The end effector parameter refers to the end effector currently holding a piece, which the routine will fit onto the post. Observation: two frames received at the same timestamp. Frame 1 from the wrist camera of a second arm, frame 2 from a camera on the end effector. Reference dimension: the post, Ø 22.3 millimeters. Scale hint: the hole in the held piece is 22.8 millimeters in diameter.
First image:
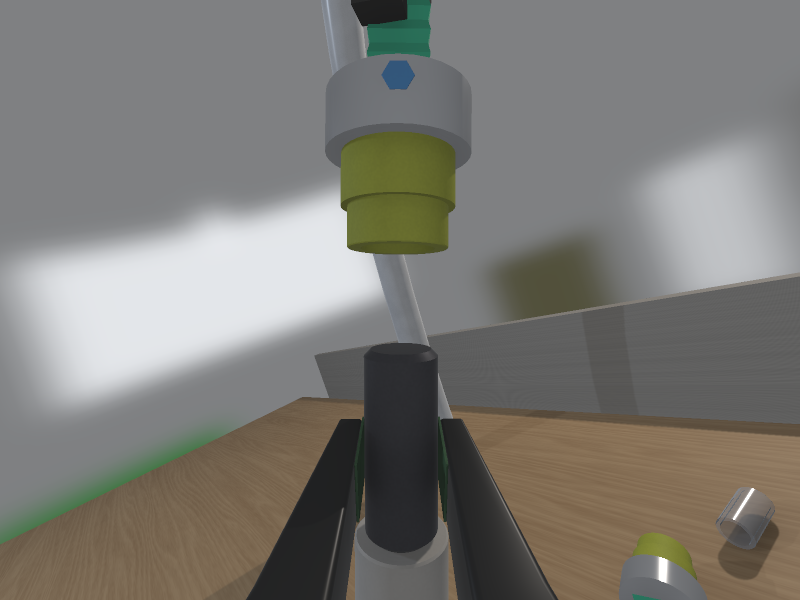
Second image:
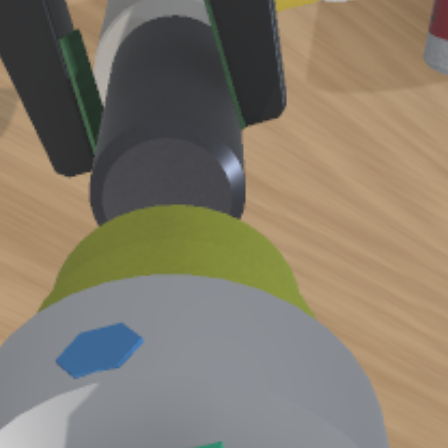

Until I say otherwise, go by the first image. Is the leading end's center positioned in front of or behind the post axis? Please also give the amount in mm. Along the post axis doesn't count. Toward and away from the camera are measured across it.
behind, 3.1 mm
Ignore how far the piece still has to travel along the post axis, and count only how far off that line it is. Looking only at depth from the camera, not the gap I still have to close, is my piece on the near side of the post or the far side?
It's on the far side.
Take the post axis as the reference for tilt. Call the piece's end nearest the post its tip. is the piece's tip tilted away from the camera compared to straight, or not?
no
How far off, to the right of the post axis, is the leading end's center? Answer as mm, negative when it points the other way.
-0.8
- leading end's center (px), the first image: (397, 248)
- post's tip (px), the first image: (400, 348)
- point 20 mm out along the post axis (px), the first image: (400, 281)
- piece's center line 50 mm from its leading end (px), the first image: (398, 87)
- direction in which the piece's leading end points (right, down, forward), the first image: [-0.01, 1.00, -0.02]
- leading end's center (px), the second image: (175, 315)
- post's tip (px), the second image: (166, 199)
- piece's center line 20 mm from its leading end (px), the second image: (173, 410)
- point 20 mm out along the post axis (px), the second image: (163, 260)
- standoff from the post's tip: 30.1 mm
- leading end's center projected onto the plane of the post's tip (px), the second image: (179, 216)
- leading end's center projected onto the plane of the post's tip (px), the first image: (398, 346)
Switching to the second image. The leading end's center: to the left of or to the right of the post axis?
right
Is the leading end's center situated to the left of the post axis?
no
